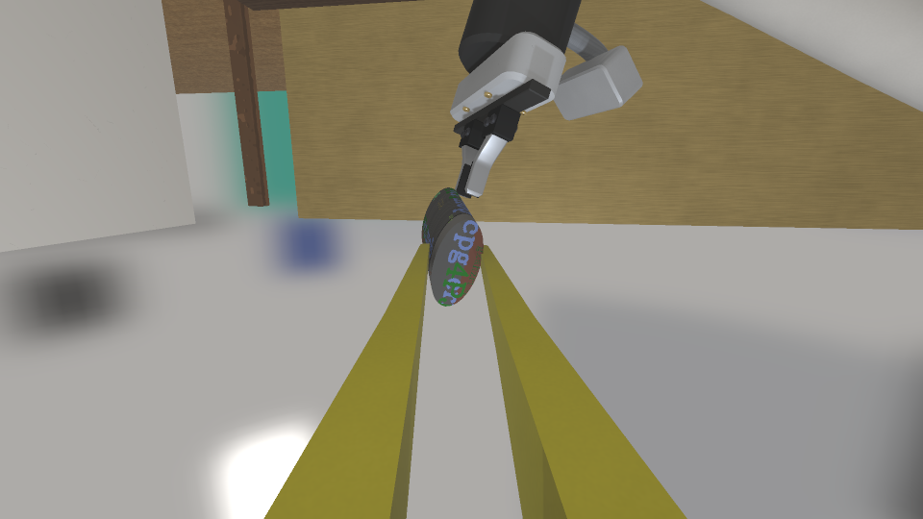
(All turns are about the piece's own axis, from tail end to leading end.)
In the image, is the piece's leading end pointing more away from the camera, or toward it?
away
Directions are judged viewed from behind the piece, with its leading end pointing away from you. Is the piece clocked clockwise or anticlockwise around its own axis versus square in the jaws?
clockwise
